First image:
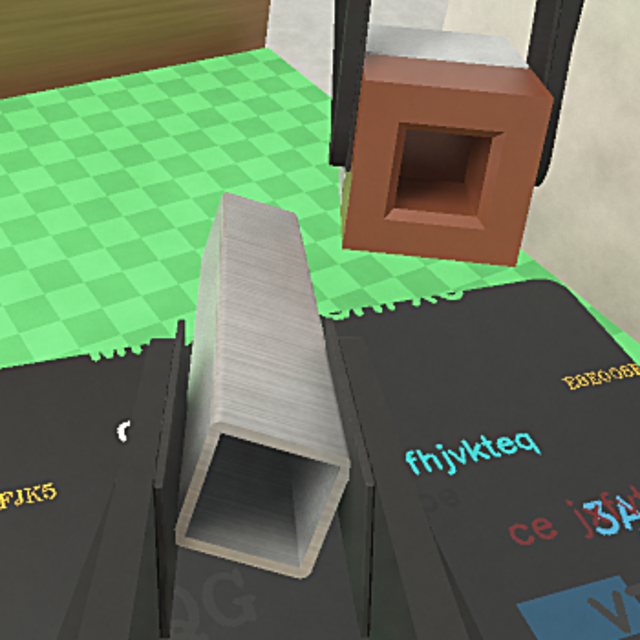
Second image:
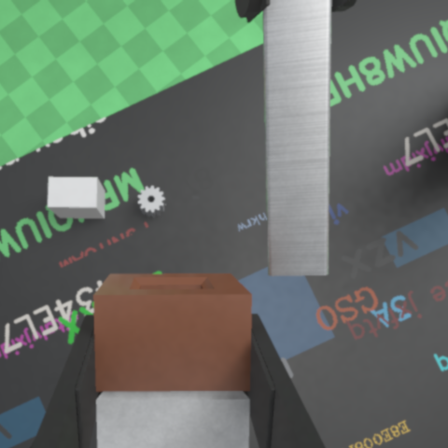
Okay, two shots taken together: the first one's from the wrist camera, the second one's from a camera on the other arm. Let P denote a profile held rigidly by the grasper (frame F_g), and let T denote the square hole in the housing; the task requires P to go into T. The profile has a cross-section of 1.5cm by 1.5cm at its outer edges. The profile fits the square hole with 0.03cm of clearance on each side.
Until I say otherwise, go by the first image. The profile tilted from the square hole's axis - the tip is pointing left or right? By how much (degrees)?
left, 5 degrees
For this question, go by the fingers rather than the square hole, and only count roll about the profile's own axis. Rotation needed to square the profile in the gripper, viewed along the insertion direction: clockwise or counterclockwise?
Counterclockwise
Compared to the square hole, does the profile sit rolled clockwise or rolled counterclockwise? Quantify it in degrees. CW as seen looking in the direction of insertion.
clockwise, 13 degrees
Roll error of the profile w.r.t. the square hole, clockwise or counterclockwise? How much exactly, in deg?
clockwise, 13 degrees
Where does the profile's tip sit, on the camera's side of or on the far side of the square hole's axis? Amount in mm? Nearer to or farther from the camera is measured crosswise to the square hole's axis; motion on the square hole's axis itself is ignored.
far side, 9.6 mm
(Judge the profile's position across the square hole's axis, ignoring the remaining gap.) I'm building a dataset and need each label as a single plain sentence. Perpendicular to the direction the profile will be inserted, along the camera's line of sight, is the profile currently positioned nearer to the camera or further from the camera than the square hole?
It is positioned further from the camera.
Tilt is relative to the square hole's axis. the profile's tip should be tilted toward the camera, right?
yes
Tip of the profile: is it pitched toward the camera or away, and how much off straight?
Away, 6°
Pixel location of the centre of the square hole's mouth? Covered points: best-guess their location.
(443, 176)
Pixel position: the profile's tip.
(249, 238)
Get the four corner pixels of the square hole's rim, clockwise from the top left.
(407, 132), (494, 140), (478, 220), (394, 211)
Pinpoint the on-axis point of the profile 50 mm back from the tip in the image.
(254, 342)
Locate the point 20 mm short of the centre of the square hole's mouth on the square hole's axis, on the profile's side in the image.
(456, 218)
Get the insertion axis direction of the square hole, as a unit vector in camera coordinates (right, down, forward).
[0.09, -0.42, 0.90]
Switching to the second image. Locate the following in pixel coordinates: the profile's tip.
(296, 268)
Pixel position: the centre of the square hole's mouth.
(171, 282)
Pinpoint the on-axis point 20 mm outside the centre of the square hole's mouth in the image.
(171, 198)
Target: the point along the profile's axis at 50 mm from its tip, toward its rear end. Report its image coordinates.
(295, 69)
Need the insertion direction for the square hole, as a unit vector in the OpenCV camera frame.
[0.01, 0.99, 0.15]
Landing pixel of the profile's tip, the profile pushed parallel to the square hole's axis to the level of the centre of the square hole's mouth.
(296, 273)
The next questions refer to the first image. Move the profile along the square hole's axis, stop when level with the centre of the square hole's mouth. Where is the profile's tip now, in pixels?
(249, 235)
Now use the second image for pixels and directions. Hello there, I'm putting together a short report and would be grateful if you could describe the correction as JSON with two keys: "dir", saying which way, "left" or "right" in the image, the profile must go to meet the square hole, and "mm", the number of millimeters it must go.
{"dir": "left", "mm": 31.5}
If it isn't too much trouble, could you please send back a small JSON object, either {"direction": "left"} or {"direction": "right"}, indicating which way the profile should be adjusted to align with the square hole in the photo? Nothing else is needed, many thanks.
{"direction": "left"}
